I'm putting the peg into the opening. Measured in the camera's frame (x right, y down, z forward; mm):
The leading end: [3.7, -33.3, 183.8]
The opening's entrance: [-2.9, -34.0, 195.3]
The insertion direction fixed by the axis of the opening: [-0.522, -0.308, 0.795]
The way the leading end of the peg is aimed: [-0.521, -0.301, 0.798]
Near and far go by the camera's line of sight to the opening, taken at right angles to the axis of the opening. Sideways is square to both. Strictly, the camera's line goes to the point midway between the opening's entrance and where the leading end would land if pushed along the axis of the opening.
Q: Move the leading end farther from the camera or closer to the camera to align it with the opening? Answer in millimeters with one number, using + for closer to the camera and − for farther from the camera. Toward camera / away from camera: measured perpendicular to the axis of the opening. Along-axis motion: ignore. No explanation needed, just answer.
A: -1.3

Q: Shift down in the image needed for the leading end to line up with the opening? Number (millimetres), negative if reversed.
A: 3.2

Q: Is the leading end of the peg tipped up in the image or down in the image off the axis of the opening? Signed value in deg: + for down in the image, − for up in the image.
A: 0
